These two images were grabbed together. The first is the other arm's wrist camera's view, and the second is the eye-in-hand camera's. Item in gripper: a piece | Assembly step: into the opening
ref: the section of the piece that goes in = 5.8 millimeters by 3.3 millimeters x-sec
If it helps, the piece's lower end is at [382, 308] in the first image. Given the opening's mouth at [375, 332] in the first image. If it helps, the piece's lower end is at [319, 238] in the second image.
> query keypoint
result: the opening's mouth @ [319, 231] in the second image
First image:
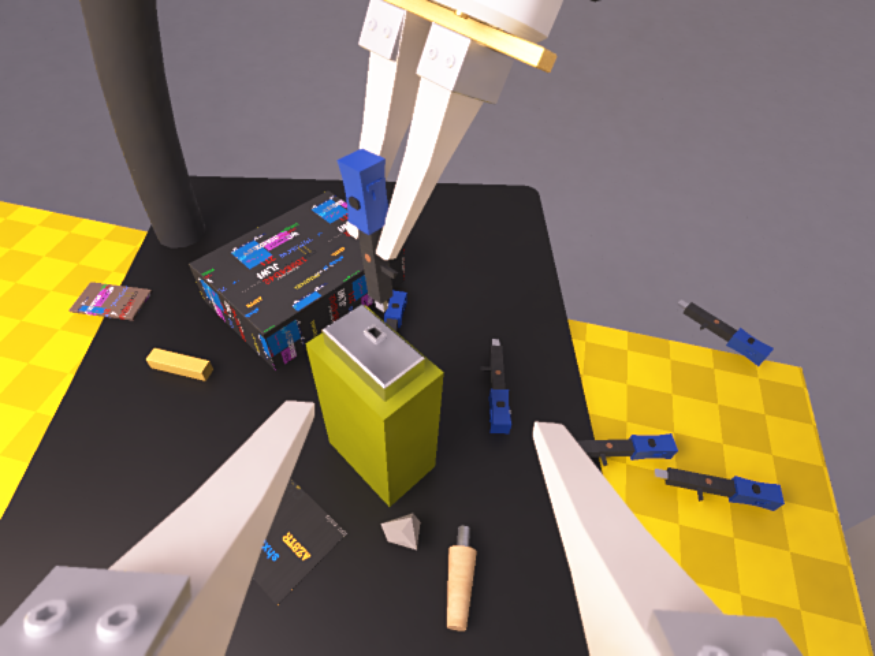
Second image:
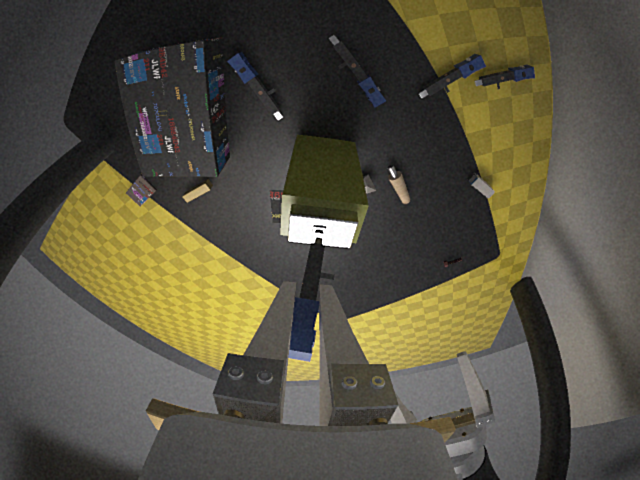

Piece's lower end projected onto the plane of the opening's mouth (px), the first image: [383, 325]
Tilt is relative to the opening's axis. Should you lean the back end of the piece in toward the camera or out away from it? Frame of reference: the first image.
toward
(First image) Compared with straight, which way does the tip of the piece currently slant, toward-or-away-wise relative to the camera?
Toward the camera
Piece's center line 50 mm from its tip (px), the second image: [307, 304]
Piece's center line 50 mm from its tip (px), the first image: [370, 223]
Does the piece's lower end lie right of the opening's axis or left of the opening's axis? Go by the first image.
Right
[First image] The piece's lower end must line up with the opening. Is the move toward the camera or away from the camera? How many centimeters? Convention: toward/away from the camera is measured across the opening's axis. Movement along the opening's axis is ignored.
Toward, 0.41 cm
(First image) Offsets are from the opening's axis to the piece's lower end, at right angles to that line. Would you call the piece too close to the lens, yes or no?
No
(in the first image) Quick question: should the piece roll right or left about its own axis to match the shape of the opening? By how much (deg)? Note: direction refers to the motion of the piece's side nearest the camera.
Unclear from this view: somewhere between 14° left and 19° right. A closer look or another angle would help.
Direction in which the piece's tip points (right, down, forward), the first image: [0.03, 0.69, 0.72]
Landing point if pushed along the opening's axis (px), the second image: [319, 225]
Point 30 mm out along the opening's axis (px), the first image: [372, 291]
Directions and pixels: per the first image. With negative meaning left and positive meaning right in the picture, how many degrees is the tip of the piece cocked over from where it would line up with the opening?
4°
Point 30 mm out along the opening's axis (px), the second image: [318, 264]
